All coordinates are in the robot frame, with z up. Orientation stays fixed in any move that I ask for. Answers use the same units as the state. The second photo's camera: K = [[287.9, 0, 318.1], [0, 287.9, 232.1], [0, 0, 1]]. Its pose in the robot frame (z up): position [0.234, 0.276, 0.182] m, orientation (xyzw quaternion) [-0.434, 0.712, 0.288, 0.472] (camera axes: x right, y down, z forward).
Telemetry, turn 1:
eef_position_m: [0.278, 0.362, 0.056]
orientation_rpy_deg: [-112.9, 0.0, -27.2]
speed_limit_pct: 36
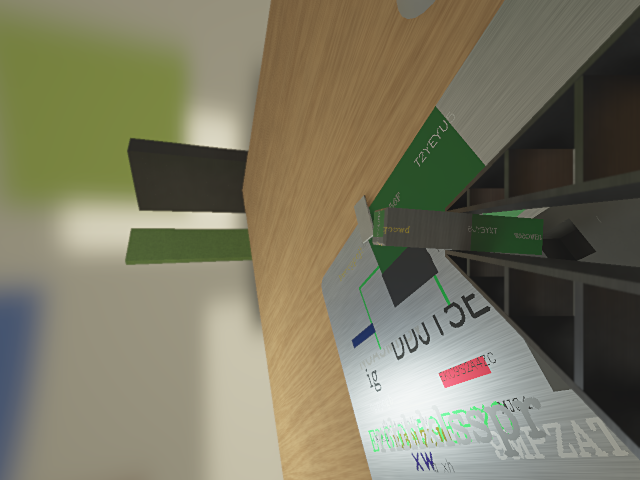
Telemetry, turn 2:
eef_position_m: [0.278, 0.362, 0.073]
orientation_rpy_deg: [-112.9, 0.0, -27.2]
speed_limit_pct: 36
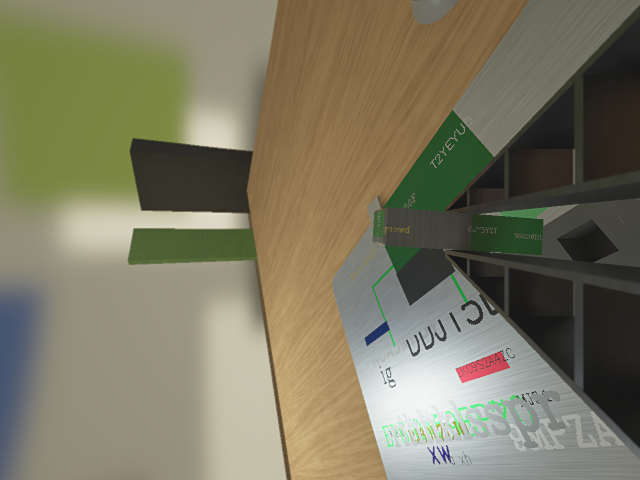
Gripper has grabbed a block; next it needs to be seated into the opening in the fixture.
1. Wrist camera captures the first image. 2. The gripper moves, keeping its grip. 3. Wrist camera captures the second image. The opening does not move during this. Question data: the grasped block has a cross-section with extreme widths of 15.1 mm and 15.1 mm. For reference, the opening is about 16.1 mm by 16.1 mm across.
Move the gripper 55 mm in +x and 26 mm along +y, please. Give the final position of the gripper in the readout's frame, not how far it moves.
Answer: [0.333, 0.388, 0.073]
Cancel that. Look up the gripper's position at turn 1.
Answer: [0.278, 0.362, 0.056]
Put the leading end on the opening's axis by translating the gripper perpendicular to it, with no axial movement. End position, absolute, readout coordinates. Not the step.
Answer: [0.271, 0.354, 0.073]
